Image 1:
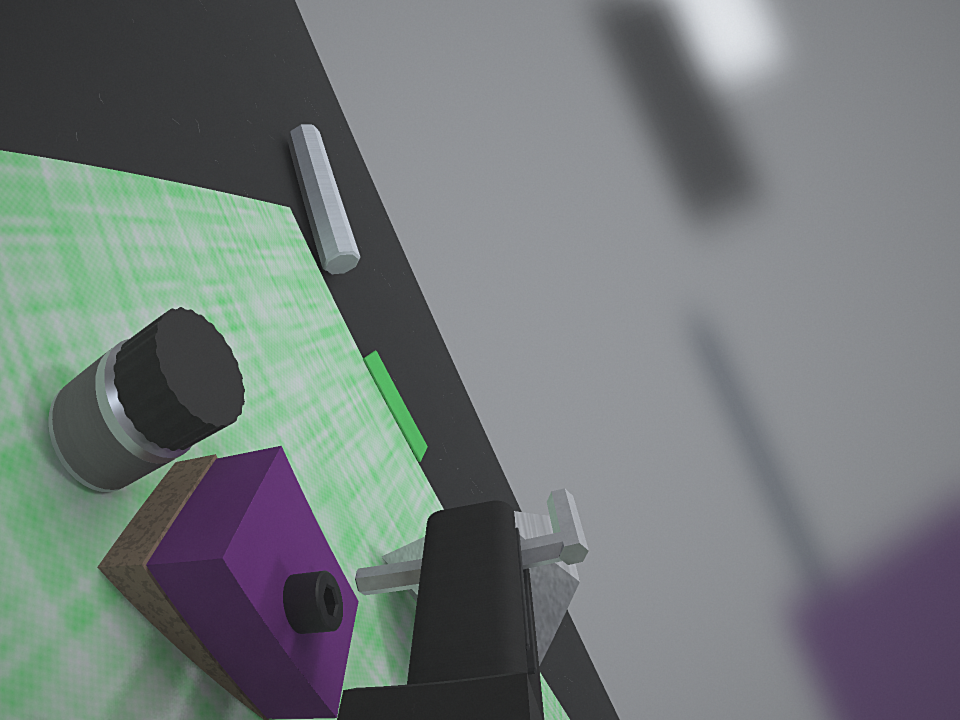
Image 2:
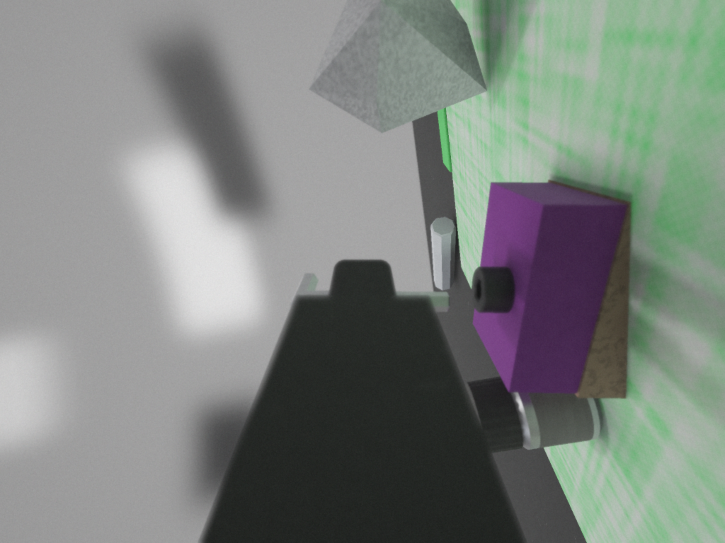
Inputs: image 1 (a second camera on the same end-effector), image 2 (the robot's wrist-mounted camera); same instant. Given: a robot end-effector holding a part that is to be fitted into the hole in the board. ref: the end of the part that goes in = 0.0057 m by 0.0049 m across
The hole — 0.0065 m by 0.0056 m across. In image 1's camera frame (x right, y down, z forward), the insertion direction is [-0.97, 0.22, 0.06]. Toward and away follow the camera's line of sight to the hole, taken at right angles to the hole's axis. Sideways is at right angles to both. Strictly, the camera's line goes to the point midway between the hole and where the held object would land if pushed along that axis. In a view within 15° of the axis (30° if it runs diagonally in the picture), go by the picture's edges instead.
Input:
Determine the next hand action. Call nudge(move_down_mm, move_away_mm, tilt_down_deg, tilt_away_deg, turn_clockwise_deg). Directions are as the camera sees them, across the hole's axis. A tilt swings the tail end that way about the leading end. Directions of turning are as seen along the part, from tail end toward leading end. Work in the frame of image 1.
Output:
nudge(3.1, 2.6, 0, 0, -1)
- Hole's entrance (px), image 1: (331, 600)
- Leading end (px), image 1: (359, 582)
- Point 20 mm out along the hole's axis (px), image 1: (424, 588)
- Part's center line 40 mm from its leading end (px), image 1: (562, 546)
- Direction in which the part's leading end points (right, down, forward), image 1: [-0.97, 0.22, 0.06]
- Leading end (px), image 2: (447, 301)
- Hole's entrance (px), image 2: (477, 289)
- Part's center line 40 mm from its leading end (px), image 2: (307, 300)
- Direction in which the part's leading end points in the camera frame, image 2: [1.00, 0.01, -0.02]
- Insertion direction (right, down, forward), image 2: [1.00, 0.01, -0.02]
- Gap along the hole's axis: 7.9 mm
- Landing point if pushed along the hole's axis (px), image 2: (475, 302)
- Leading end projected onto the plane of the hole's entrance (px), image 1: (323, 586)
